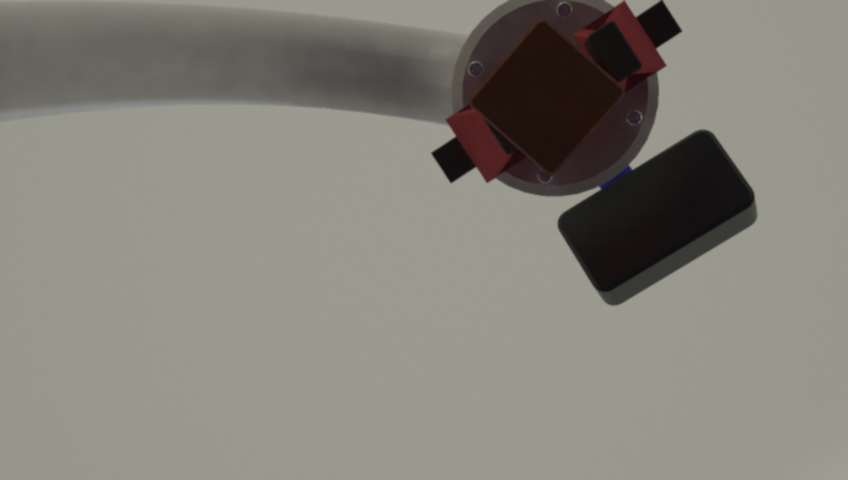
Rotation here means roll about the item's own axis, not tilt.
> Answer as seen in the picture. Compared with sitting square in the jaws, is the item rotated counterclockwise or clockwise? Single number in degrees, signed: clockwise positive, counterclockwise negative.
-15
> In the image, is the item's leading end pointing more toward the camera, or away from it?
toward
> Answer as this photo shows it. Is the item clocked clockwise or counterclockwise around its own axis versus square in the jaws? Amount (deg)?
counterclockwise, 15°
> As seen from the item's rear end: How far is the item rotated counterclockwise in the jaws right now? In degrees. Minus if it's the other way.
-15
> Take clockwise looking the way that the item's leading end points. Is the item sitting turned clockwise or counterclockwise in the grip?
clockwise
